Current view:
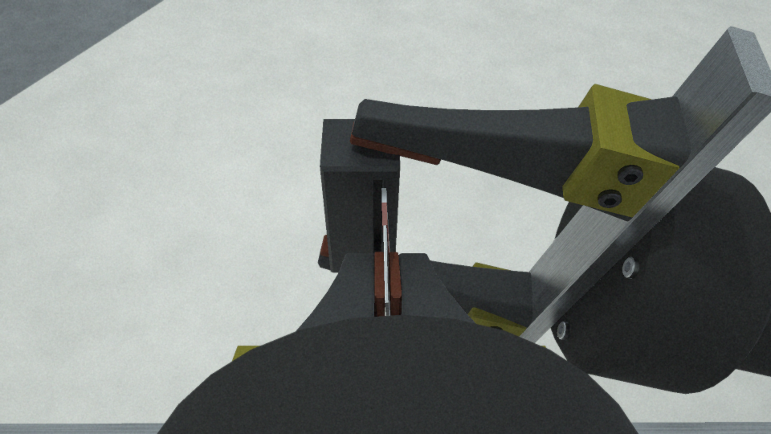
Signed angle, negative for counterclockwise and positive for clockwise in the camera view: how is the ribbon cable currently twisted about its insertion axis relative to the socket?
-3°

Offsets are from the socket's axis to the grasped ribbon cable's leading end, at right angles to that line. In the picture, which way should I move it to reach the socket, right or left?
left

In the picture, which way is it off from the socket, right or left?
right

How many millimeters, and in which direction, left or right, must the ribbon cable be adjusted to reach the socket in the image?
2.0 mm, left

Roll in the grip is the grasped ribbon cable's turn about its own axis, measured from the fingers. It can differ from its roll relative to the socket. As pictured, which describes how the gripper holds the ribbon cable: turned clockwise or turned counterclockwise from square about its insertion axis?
It's held turned counterclockwise from square.

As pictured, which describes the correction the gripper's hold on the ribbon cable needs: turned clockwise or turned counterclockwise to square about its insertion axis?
It needs to be turned clockwise.

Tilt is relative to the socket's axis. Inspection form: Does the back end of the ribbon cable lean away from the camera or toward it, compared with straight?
The back end leans 3° away from the camera.

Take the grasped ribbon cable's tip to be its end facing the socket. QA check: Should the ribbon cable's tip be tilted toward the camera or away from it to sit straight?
The tip should be tilted 3° away from the camera.
